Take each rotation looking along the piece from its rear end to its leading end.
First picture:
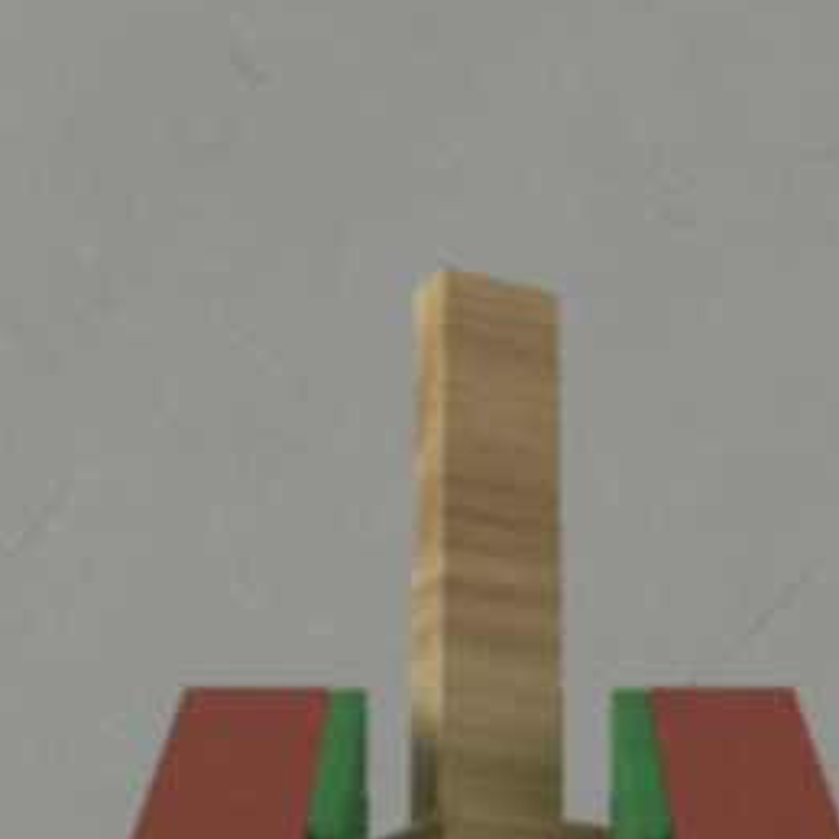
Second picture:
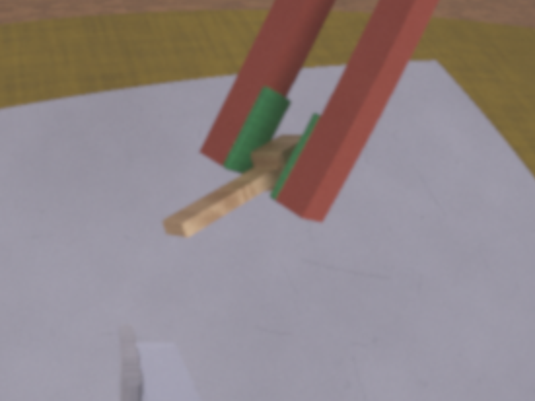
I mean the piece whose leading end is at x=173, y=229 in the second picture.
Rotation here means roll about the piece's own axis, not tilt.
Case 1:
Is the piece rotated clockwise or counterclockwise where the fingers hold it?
clockwise

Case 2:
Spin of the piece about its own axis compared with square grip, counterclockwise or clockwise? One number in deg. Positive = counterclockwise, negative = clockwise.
-29
